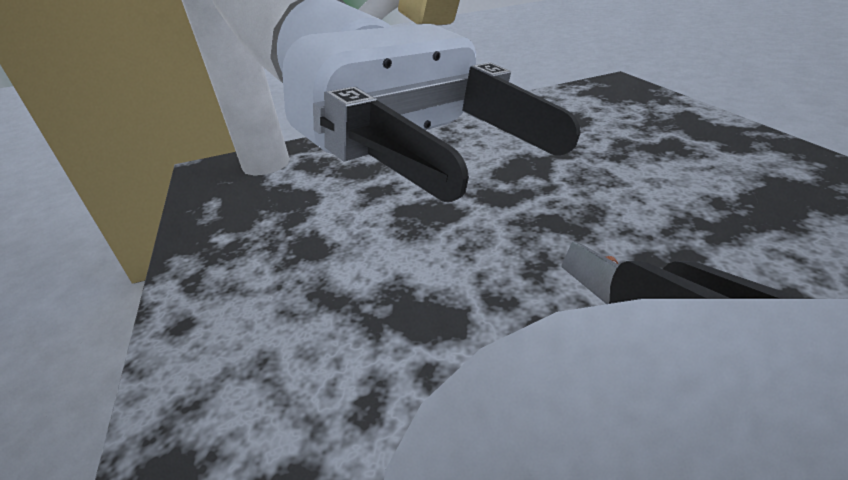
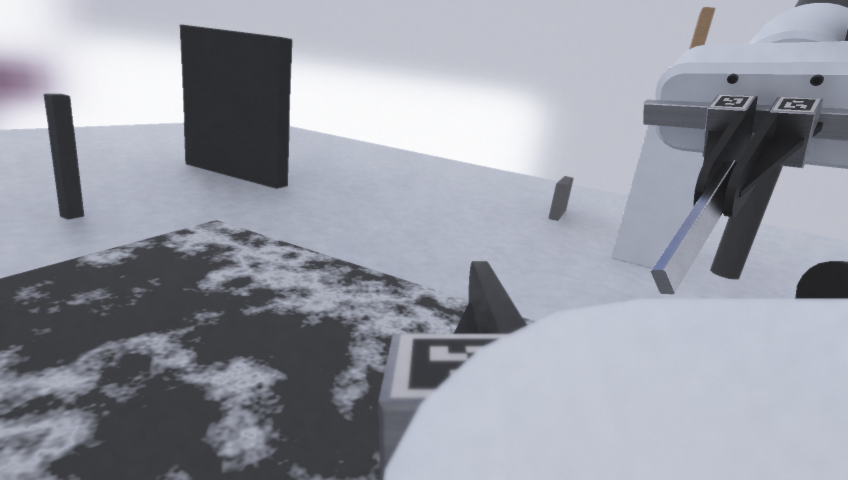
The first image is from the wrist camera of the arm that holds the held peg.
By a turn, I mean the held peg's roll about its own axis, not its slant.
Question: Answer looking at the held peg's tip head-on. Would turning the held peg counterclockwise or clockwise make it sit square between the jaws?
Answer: clockwise
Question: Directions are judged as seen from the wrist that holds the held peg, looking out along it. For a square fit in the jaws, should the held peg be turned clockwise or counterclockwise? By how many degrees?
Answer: 21° counterclockwise
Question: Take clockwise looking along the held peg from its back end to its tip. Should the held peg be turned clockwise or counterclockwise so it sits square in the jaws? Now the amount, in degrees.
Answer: 21° counterclockwise
